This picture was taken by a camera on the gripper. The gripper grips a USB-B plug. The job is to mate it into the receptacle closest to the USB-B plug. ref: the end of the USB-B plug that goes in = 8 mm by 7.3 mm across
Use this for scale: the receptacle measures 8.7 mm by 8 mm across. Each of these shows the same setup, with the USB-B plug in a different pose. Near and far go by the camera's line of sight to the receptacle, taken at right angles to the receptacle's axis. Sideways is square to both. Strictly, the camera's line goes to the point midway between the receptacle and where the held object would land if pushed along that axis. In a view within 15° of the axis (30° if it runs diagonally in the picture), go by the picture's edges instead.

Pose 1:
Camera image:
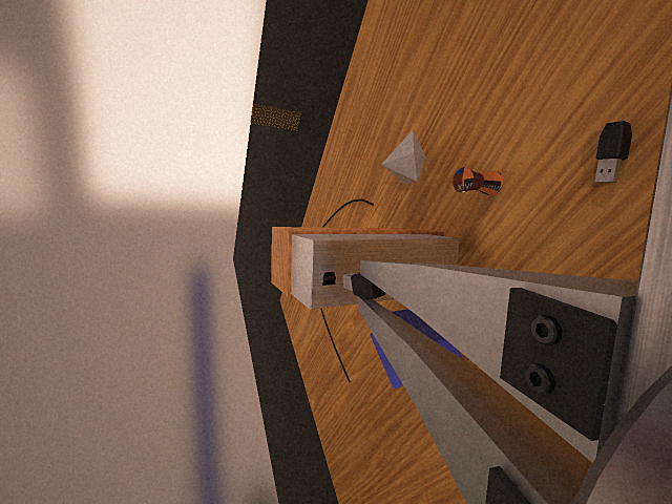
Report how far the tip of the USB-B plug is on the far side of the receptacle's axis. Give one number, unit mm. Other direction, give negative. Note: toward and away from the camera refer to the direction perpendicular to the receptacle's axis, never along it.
+5.0
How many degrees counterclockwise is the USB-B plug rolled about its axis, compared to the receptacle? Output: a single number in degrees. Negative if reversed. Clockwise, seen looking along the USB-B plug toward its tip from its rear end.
+12
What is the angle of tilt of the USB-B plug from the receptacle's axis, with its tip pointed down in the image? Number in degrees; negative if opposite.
+4

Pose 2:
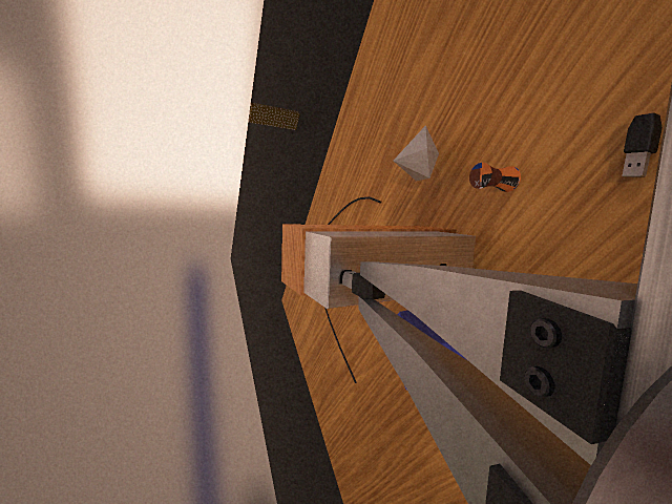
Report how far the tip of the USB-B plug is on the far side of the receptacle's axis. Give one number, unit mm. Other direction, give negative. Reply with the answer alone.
0.0
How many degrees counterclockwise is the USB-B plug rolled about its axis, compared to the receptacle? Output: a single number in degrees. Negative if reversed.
0
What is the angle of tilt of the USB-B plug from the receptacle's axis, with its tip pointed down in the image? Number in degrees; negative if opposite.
0
